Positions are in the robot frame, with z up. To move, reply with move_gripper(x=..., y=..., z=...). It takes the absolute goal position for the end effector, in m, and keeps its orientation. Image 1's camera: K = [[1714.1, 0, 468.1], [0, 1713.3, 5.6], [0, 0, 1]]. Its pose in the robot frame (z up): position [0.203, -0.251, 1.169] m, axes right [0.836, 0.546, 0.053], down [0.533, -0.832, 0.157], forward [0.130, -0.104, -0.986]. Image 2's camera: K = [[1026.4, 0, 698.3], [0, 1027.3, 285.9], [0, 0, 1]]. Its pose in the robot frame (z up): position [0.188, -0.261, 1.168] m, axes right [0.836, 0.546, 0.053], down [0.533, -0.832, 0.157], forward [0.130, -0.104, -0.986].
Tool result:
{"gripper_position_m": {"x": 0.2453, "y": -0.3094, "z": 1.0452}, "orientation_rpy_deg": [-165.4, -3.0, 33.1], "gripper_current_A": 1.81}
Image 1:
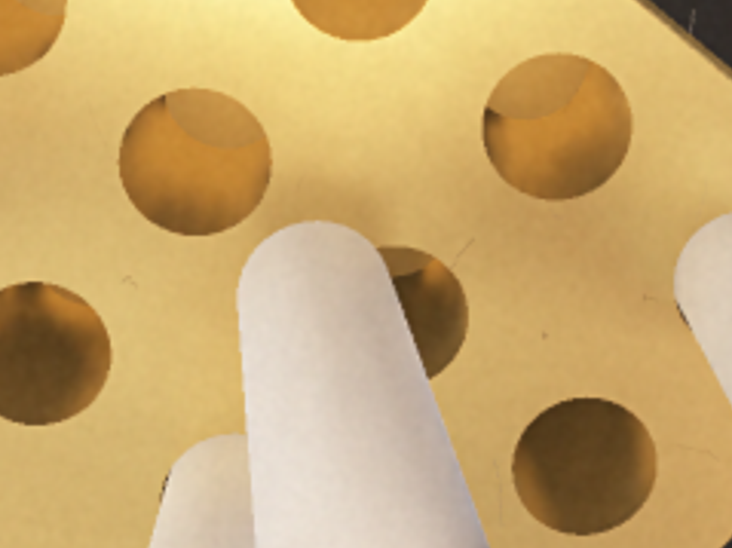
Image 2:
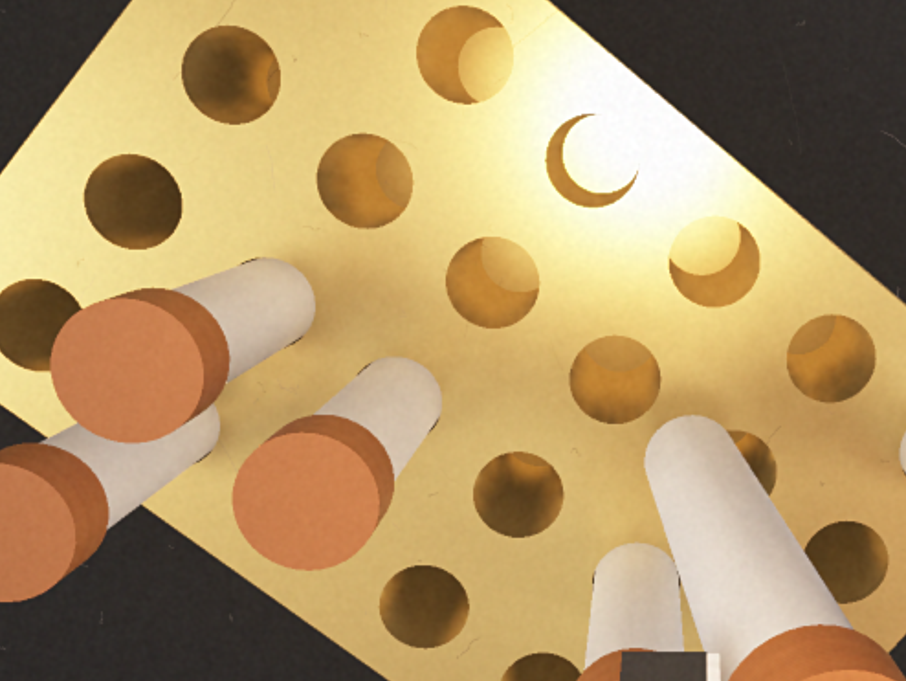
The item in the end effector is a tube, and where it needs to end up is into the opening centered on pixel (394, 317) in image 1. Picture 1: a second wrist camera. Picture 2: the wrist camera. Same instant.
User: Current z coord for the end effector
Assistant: 1.0452

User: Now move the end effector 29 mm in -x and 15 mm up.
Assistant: move_gripper(x=0.2163, y=-0.3094, z=1.0602)

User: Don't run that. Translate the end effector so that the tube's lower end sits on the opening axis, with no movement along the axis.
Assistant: move_gripper(x=0.2590, y=-0.3105, z=1.0452)
